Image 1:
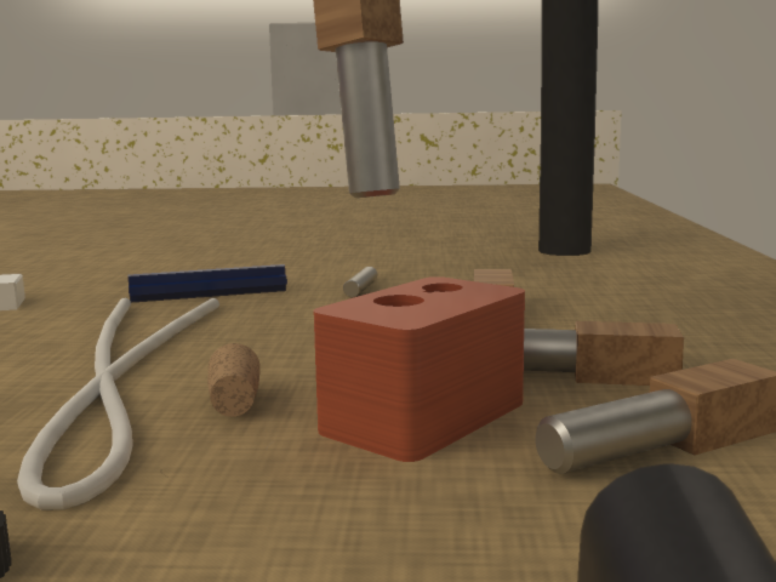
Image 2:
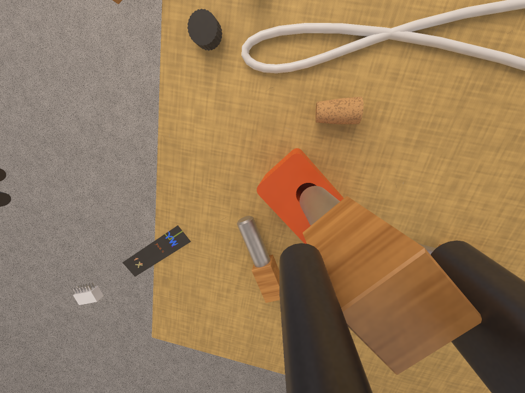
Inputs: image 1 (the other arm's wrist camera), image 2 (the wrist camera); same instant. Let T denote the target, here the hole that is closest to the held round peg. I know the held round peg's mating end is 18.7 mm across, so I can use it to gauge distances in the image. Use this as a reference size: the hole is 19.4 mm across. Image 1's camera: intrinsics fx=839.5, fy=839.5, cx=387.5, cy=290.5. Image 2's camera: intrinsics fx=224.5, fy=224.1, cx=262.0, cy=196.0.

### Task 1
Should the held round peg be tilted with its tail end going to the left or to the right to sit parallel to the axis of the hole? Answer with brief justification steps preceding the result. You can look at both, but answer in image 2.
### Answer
Tip at [314, 199]
50 mm back along its center line: [338, 230]
If it were straight, that would be at [323, 236]
The difference has a component of 16.8 px to the right
At about 2.51 px/mm, that's 16.8 / 2.51 = 6.7 mm
Its tail end leans asin(6.7 / 50) = 8° that way, so its tip points to the left
Final answer: Left
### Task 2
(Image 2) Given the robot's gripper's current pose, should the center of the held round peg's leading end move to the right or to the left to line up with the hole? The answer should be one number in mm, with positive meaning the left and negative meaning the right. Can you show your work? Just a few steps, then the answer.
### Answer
Tip at [314, 199], hole at [308, 194]
Gap along the axis ≈ 39.3 mm
Pushed straight in, it lands at [310, 184]
Its miss has a component of 4.0 px to the right
Scale that way ≈ 1.28 px/mm
Offset = 4.0 / 1.28 = 3.1 mm
Final answer: 3.1
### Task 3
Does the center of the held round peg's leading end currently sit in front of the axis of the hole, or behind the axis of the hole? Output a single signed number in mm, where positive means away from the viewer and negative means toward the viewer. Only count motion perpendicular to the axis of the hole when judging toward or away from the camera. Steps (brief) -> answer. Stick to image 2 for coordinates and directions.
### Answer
Image 2: tip at [314, 199], hole at [308, 194]
Image 1: tip at [375, 196], hole at [398, 300]
Let g be the gap along the axis, d the offset away from image 2's camera, and s the offset to the right in image 2
s ≈ 3.2 mm
In image 2 it looks 4.0 mm out along the axis: 0.29 g + 0.96 d - 0.03 s = 4.0
In image 1 it looks 38.3 mm out along the axis: 0.97 g + 0.09 d + 0.21 s = 38.3
Solving: g = 39.5 mm, d = -7.7 mm
Final answer: -7.7
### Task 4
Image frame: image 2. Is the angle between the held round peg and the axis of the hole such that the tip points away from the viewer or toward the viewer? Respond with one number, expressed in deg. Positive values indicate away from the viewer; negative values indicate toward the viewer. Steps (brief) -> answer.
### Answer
Tip at [314, 199]
50 mm back along its center line: [338, 230]
If it were straight, that would be at [323, 236]
The difference has a component of 3.1 px toward the viewer
At about 2.2 px/mm, that's 3.1 / 2.2 = 1.4 mm
Its tail end leans asin(1.4 / 50) = 2° that way, so its tip points away from the viewer
Final answer: 2
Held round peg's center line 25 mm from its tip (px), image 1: [368, 127]
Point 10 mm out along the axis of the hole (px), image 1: [398, 274]
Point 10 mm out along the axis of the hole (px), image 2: [308, 198]
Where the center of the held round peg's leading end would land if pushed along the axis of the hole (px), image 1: [377, 300]
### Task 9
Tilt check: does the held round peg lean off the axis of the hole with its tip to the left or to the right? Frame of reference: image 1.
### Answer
Right
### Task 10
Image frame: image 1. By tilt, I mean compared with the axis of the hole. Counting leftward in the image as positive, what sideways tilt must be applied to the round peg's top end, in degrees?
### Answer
-4°
